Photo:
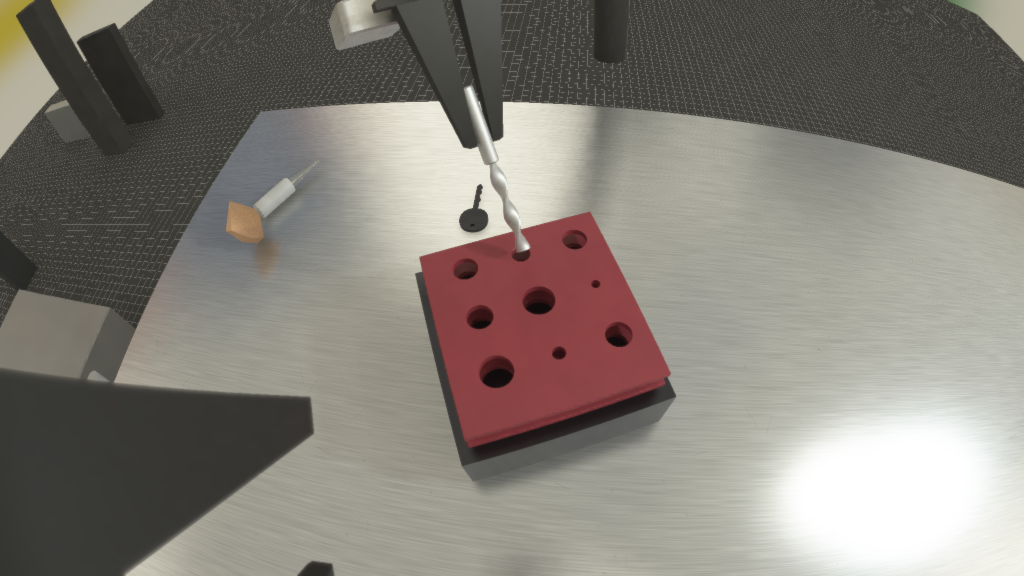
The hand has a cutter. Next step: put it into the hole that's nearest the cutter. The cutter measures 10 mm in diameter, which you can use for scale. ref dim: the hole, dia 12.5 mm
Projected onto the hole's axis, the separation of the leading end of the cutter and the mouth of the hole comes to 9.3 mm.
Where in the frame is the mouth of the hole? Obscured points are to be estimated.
(520, 253)
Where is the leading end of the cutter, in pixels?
(523, 249)
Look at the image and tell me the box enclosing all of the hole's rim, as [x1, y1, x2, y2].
[511, 246, 529, 261]
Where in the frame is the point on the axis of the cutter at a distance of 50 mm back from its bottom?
(498, 179)
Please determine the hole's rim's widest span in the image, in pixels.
18 px
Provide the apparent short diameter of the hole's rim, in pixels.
15 px
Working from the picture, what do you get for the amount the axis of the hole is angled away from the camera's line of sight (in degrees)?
37°
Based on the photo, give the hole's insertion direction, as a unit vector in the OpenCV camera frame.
[0.06, 0.54, 0.84]
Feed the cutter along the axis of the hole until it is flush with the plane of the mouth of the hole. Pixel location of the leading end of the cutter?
(523, 258)
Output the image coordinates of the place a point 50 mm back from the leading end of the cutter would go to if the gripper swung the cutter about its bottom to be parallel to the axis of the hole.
(520, 197)
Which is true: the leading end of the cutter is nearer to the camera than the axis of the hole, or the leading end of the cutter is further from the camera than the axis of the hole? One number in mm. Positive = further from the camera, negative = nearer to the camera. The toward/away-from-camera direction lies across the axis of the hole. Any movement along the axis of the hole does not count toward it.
-4
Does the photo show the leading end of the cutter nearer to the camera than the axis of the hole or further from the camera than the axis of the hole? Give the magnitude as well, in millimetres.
Nearer, 4 mm
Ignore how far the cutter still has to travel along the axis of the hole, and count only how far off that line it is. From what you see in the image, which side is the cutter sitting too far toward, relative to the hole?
The right
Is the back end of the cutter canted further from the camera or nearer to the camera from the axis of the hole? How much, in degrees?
Further, 32°
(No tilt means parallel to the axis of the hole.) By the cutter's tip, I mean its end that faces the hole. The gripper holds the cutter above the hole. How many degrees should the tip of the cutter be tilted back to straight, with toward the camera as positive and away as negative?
-32°
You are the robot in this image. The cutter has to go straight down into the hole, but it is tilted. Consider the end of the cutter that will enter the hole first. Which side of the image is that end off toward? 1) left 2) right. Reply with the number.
2
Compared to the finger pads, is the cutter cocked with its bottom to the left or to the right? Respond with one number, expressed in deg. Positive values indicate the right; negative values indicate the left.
5
